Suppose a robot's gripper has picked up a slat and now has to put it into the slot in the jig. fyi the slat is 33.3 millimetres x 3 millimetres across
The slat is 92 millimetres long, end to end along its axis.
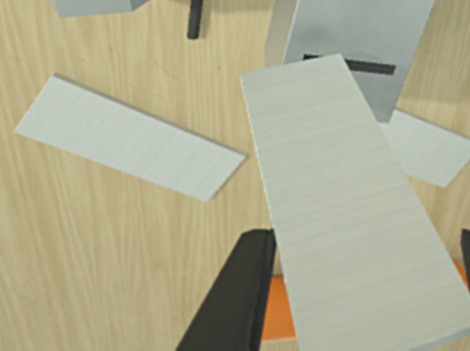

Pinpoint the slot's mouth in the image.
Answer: (349,65)
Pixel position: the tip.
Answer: (291,66)
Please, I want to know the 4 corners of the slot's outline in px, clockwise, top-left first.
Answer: (304,53), (396,65), (392,75), (301,64)
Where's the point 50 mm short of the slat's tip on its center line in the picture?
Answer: (334,180)
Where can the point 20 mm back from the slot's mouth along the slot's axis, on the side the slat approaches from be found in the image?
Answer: (361,100)
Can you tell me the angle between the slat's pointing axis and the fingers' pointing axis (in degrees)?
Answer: 19°
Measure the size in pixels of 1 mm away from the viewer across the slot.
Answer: 2.2
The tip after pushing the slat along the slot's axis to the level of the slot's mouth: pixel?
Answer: (289,50)
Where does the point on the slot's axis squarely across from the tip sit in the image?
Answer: (355,81)
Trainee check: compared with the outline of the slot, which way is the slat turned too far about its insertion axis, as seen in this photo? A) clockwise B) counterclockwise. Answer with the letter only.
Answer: B
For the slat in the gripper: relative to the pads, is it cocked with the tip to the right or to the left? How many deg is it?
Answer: left, 19°
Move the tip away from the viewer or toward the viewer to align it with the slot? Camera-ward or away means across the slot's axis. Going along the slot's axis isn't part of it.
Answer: away
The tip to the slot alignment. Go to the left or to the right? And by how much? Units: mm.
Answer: right, 19.5 mm
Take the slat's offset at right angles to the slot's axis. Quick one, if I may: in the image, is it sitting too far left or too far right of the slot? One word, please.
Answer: left
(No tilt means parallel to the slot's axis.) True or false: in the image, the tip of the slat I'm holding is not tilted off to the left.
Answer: False
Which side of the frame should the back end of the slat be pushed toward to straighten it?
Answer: Left
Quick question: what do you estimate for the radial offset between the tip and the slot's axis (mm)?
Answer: 23.1 mm
